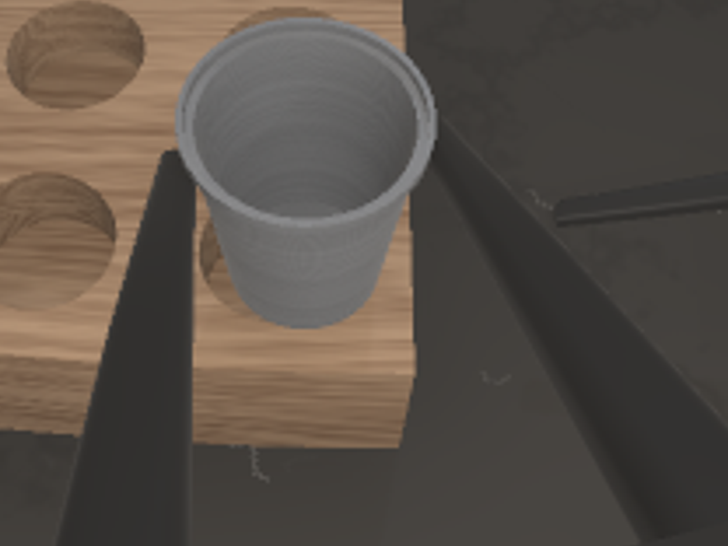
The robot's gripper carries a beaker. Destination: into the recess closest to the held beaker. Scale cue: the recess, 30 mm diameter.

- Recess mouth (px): (280, 250)
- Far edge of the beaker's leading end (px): (303, 199)
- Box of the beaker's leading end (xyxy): [229, 199, 379, 328]
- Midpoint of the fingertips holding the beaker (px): (304, 143)
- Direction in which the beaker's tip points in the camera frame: [-0.04, 0.69, 0.73]
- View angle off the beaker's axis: 29°
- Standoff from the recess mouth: 0.37 cm
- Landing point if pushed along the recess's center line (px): (304, 272)
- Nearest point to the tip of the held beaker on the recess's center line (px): (280, 240)
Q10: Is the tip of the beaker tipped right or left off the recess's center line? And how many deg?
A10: 0°
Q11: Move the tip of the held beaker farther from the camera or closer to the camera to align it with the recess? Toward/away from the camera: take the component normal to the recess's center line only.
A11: Farther
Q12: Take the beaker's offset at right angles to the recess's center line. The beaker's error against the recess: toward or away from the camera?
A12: Toward
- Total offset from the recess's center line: 0.63 cm
